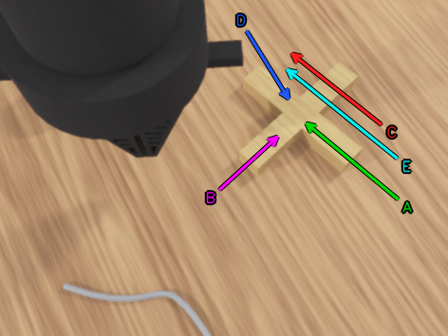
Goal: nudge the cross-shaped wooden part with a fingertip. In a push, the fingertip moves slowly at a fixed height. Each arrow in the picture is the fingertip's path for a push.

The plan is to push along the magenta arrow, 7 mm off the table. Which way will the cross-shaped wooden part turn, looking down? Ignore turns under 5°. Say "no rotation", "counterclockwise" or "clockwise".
no rotation
